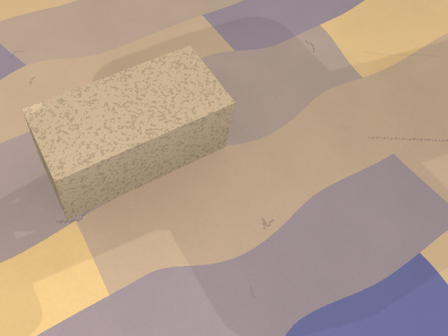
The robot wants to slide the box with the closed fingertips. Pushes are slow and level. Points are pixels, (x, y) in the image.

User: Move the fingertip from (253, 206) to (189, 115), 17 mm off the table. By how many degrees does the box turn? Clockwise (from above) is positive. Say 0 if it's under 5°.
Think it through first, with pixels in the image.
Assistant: In the image, it goes mostly up.
The center of mass is at (131, 129). Projected to the push's height, it's at (130, 124).
The push's line passes right of the center of mass.
Pushing up, right of the center of mass, turns it counterclockwise.
Answer: -19
